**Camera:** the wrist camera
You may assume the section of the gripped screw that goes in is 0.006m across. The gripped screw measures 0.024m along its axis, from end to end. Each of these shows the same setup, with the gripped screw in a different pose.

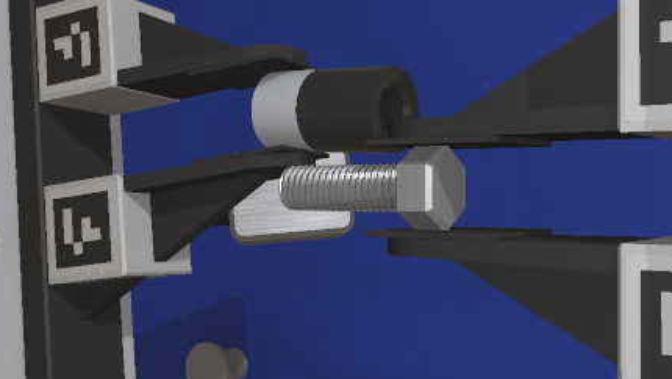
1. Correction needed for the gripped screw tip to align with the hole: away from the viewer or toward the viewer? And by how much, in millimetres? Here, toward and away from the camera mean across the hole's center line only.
27.8 mm away
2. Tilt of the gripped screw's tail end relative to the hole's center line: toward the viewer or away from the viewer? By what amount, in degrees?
2° away
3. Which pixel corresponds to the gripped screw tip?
(291, 188)

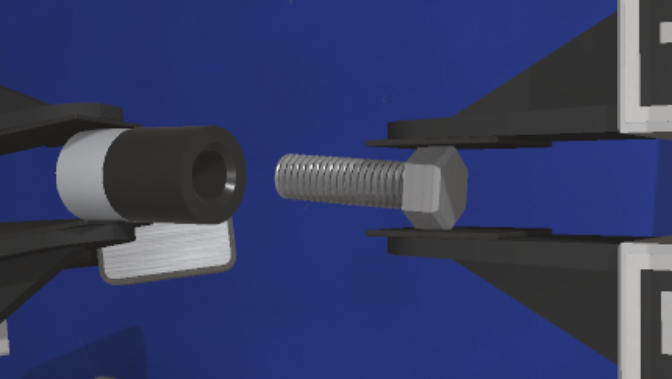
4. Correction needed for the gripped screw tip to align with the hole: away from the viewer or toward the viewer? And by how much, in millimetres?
1.4 mm away
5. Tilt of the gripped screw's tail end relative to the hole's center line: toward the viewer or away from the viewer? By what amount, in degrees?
4° away
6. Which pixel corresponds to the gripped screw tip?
(286, 176)
